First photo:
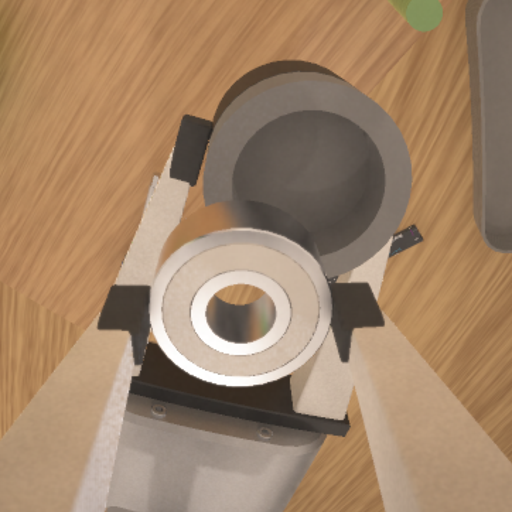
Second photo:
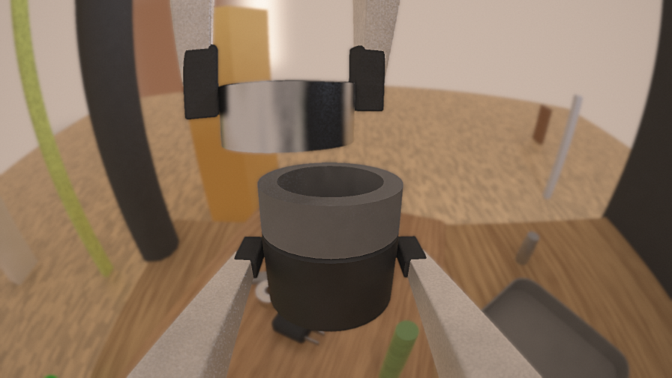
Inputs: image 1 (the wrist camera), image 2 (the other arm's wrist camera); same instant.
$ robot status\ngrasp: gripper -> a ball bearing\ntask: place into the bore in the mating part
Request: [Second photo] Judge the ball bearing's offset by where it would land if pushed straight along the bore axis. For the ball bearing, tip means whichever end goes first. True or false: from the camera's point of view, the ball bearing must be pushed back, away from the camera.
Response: True

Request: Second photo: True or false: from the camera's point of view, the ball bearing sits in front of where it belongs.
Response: True

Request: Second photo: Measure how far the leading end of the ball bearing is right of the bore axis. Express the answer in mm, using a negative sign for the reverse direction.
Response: -12

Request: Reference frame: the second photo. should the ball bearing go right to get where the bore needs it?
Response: yes
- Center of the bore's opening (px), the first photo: [309, 187]
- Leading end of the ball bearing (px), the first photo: [239, 277]
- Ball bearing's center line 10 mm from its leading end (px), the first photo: [240, 302]
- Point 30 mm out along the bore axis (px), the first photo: [332, 242]
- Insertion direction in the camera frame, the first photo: [-0.01, -0.31, 0.95]
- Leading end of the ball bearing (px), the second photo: [287, 140]
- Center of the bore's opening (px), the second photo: [330, 178]
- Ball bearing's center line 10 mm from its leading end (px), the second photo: [286, 101]
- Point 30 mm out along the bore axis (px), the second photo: [330, 86]
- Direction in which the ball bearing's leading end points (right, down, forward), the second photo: [-0.01, 0.95, 0.31]
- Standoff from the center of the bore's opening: 16 mm
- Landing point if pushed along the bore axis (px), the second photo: [289, 198]
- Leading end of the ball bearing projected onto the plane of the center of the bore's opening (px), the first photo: [238, 245]

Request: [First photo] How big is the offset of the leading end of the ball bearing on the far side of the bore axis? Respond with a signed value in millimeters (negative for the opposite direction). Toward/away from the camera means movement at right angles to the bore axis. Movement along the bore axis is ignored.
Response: 11
